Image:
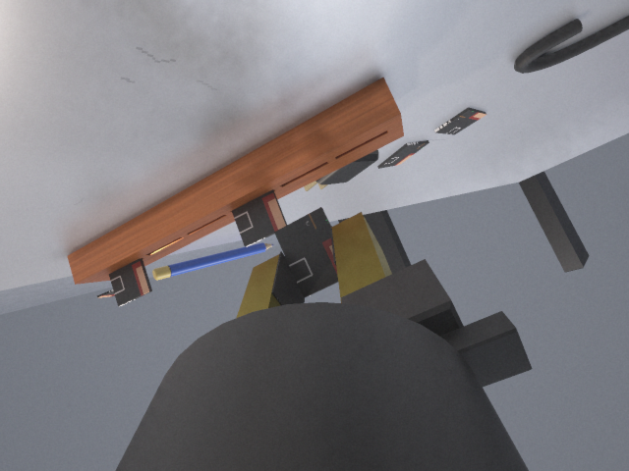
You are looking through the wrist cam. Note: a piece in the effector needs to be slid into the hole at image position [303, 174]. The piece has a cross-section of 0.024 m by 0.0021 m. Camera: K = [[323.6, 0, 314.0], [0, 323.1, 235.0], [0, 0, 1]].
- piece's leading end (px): (297,219)
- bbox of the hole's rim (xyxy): [280, 161, 328, 187]
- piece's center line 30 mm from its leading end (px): (327,282)
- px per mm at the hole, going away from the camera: 0.7
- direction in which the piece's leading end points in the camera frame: [-0.42, -0.89, 0.16]
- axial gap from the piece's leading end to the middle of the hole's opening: 19.8 mm
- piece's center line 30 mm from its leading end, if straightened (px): (323,283)
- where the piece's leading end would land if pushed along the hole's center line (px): (281,179)

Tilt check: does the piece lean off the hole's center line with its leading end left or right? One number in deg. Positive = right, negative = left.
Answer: -3

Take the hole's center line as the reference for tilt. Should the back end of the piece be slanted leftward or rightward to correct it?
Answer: It should be slanted leftward.

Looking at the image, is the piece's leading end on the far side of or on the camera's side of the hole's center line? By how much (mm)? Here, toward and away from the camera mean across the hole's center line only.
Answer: camera's side, 5.1 mm

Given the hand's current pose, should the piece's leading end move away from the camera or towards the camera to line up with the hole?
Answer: away

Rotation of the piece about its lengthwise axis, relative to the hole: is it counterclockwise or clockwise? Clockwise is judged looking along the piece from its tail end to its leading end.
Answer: clockwise

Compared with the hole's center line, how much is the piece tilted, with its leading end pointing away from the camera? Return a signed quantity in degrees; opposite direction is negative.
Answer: +1
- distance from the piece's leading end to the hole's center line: 11.4 mm
